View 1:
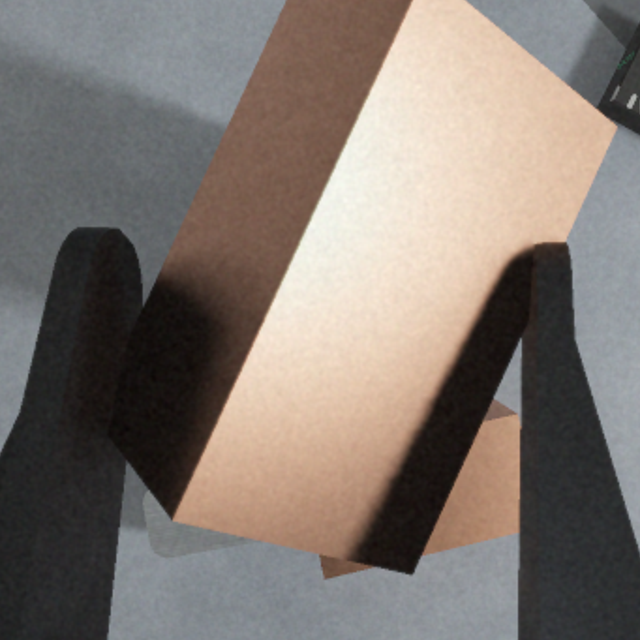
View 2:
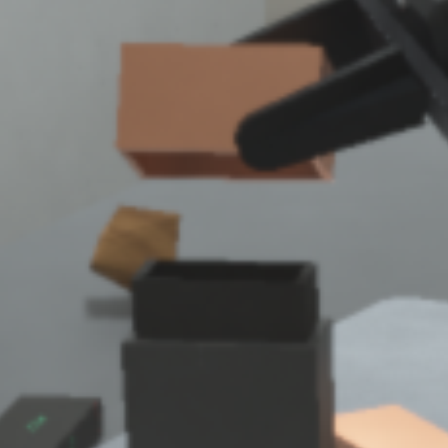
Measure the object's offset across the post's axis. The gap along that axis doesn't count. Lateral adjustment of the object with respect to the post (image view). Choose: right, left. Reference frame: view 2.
Left
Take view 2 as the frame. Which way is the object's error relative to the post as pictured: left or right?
Right
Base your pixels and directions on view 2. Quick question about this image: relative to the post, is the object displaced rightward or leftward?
It's displaced rightward.
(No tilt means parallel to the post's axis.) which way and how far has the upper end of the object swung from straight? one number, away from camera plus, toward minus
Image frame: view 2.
+29°
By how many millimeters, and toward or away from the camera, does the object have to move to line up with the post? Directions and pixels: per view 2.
3.8 mm toward the camera.
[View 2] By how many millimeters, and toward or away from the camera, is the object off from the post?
3.8 mm away from the camera.
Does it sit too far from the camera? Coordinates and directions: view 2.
Yes.
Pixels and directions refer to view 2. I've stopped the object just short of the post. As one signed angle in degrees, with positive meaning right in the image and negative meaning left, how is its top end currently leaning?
5°
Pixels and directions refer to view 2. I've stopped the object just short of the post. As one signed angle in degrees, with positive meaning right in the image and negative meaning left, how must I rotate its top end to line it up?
-5°
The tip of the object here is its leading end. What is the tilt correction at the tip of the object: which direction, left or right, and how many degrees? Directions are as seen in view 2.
Right, 5°
